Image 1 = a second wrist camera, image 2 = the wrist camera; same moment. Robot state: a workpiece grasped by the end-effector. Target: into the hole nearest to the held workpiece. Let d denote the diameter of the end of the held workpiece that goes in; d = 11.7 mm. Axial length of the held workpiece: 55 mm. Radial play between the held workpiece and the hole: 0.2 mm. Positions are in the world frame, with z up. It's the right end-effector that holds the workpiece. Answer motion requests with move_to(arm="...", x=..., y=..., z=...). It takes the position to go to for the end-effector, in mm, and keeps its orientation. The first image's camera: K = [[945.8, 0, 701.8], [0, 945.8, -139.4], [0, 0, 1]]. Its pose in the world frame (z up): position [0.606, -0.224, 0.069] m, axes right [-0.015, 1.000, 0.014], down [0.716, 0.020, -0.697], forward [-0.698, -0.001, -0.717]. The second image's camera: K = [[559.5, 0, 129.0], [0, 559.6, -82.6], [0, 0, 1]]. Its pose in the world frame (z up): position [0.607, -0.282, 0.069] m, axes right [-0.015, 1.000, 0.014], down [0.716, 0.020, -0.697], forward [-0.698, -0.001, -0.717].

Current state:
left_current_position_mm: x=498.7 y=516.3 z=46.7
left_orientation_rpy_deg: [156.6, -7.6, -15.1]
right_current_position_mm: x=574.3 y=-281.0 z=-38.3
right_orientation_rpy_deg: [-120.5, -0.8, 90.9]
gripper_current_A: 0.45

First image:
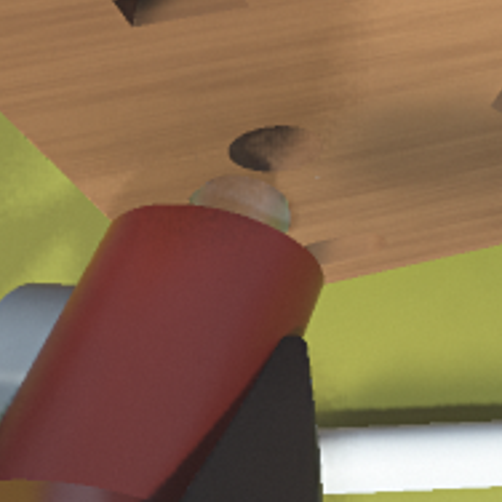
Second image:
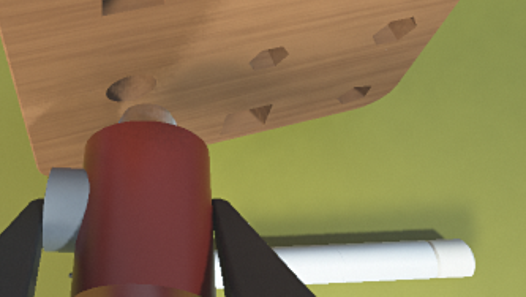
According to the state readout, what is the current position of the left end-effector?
x=498.7 y=516.3 z=46.7
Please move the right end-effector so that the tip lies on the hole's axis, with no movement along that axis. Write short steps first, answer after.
Now at x=574.3 y=-281.0 z=-38.3
Move by x=0.1 y=-0.3 z=-10.0
x: 574.3 + 0.1 = 574.4
y: -281.0 - 0.3 = -281.3
z: -38.3 - 10.0 = -48.3
=> move_to(arm="right", x=574.4, y=-281.3, z=-48.3)
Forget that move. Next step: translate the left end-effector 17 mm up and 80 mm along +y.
move_to(arm="left", x=498.7, y=596.3, z=63.7)
